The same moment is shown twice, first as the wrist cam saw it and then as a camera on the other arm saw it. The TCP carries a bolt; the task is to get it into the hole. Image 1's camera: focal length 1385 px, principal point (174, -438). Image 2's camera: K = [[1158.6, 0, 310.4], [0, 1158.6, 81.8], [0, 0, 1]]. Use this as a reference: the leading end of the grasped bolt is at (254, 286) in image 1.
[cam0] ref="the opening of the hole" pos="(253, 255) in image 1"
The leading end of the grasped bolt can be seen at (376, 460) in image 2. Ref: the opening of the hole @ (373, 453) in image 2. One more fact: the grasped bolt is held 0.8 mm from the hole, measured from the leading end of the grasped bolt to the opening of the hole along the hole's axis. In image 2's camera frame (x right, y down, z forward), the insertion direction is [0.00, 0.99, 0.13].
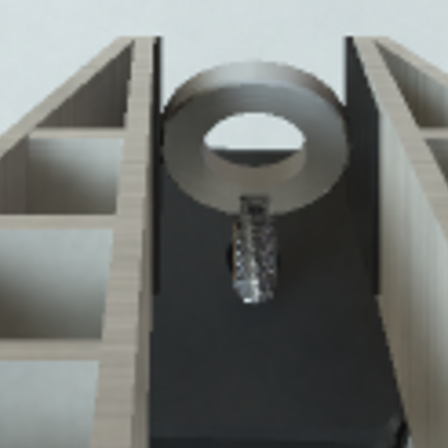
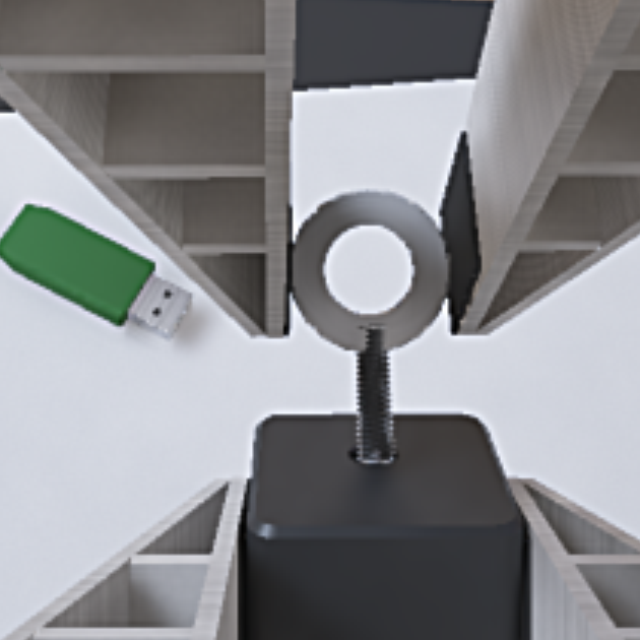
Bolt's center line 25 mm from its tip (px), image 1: (254, 103)
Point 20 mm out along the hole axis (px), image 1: (260, 159)
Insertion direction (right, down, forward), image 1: [0.00, 0.76, 0.65]
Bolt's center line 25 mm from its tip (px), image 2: (367, 226)
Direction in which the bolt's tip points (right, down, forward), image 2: [0.03, 0.99, -0.11]
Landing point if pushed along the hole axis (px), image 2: (376, 468)
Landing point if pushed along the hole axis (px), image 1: (254, 290)
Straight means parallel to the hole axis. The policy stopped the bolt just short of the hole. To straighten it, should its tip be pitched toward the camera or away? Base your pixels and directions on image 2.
Its tip should be pitched away from the camera.
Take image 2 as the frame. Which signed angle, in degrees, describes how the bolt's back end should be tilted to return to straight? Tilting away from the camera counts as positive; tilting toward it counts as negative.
-14°
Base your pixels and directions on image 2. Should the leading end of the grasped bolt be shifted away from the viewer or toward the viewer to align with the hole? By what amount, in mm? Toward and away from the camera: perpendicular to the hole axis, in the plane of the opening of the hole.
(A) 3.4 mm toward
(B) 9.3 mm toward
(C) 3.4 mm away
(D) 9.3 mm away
C
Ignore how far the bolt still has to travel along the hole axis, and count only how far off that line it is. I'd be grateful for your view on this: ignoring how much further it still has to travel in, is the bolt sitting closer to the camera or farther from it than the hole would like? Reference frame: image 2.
closer
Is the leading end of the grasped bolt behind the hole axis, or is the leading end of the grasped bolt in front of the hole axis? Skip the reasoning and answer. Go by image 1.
In front
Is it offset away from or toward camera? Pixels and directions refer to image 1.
Toward
